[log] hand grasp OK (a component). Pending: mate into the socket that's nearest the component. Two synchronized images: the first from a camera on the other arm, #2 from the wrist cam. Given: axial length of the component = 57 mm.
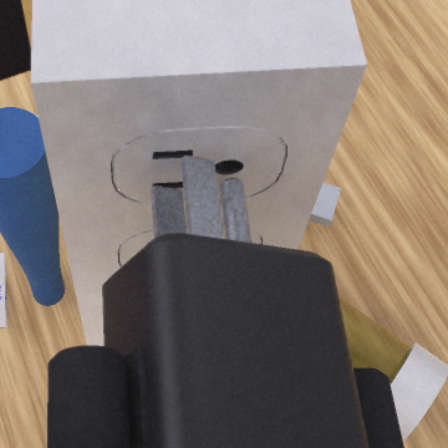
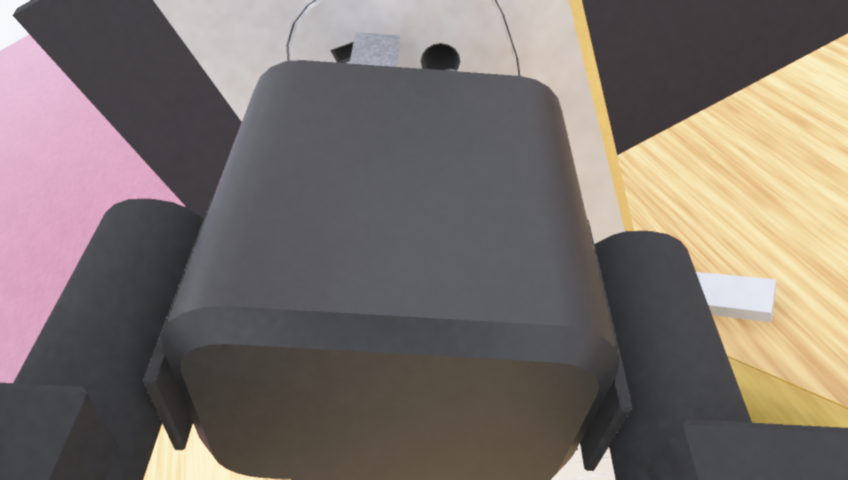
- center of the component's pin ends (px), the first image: x=204, y=177
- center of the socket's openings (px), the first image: x=198, y=169
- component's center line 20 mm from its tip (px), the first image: x=216, y=277
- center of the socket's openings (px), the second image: x=404, y=73
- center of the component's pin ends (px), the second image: x=411, y=78
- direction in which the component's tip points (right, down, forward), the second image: [0.02, -0.72, 0.70]
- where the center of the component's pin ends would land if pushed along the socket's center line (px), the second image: x=411, y=71
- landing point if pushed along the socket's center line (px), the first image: x=203, y=168

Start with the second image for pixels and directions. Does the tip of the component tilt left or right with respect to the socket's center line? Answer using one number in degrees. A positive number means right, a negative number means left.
0

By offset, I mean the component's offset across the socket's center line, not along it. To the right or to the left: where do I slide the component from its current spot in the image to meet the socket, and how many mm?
To the left, 1.0 mm

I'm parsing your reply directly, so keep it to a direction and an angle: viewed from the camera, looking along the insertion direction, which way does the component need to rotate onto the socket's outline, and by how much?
counterclockwise 26°

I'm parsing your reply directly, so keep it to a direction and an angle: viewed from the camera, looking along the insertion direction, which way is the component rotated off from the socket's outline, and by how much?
clockwise 26°
